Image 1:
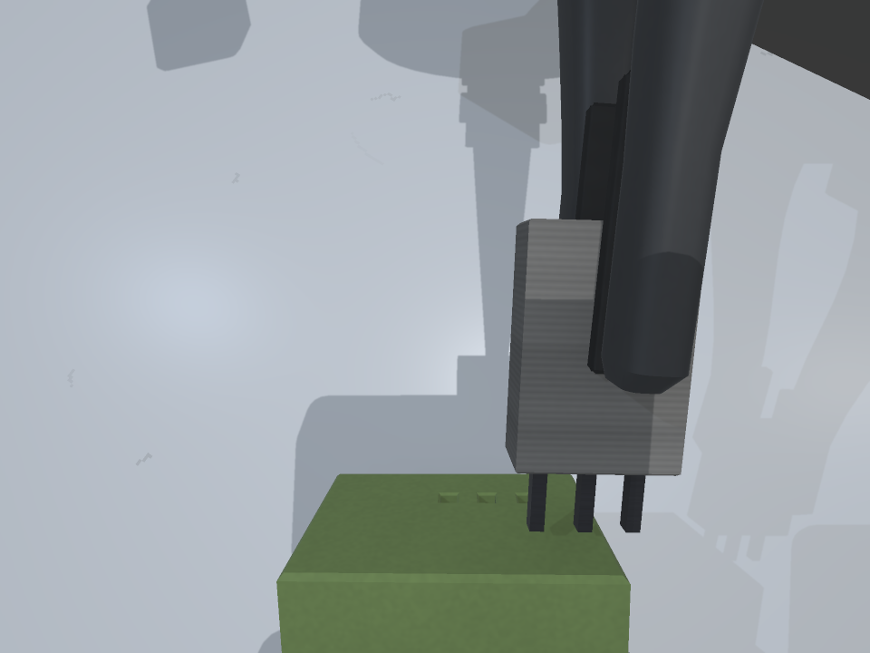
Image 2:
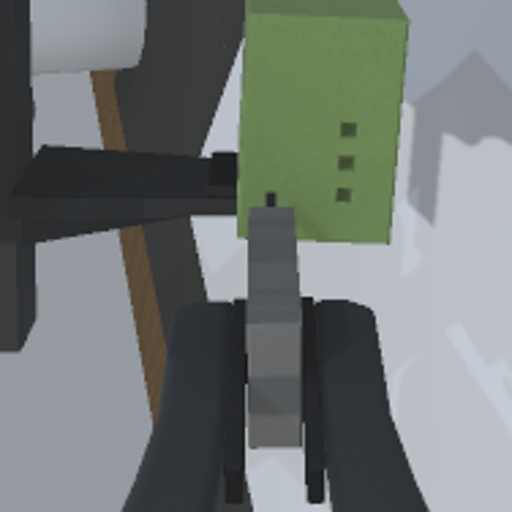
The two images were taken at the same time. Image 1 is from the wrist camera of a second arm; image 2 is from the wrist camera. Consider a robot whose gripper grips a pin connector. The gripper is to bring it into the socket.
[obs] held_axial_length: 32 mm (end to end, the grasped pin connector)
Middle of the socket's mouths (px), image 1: [487, 497]
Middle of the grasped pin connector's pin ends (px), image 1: [582, 527]
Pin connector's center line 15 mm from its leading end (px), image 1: [593, 391]
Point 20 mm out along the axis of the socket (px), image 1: [486, 347]
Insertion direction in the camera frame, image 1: [0.02, 0.99, 0.13]
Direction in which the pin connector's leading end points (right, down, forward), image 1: [-0.03, 0.99, 0.14]
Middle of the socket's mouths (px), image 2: [347, 163]
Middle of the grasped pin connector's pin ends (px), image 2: [270, 229]
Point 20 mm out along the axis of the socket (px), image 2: [365, 235]
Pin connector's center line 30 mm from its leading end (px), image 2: [274, 378]
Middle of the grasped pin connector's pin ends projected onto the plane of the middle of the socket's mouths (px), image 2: [270, 220]
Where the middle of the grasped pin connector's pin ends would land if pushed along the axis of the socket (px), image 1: [582, 548]
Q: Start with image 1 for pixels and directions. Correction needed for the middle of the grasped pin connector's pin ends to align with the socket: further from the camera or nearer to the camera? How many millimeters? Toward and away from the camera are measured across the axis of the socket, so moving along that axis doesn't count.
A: Further, 9.1 mm
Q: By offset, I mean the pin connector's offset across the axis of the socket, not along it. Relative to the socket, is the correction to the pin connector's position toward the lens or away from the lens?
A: Away from the lens
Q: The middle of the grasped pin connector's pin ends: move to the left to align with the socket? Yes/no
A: Yes
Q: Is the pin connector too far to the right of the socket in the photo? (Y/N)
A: Y
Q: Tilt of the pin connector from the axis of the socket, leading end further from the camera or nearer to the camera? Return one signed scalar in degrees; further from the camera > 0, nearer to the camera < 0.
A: 0
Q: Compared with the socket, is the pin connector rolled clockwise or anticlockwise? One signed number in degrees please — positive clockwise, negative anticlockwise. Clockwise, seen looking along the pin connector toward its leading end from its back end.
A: -4
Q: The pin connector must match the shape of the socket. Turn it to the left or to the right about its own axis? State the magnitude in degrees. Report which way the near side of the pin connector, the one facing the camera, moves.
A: Left, 4°
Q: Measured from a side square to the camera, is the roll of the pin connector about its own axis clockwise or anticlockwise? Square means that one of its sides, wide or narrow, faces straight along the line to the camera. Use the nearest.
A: Anticlockwise
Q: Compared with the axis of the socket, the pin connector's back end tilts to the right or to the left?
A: Right
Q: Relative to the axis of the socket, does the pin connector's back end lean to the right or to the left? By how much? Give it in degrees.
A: Right, 3°
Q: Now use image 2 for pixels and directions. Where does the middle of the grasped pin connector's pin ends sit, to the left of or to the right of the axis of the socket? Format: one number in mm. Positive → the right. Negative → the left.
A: -12.3
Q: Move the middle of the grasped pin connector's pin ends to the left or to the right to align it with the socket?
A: Right
